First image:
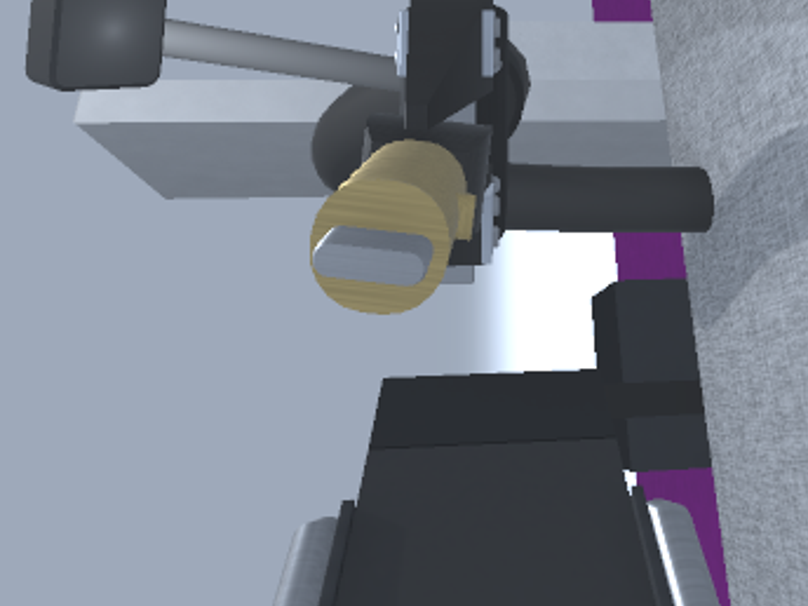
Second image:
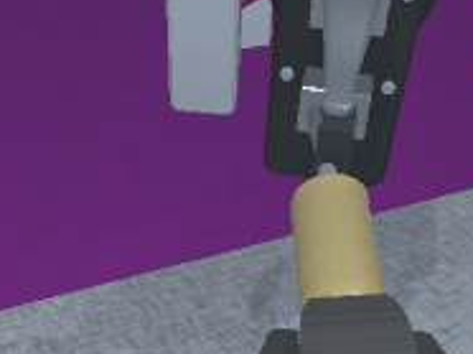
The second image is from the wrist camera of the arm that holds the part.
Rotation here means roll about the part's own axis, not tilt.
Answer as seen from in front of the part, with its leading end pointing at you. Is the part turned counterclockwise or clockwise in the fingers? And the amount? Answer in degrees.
Clockwise, 7°
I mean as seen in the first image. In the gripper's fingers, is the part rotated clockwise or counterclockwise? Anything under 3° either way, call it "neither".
Clockwise
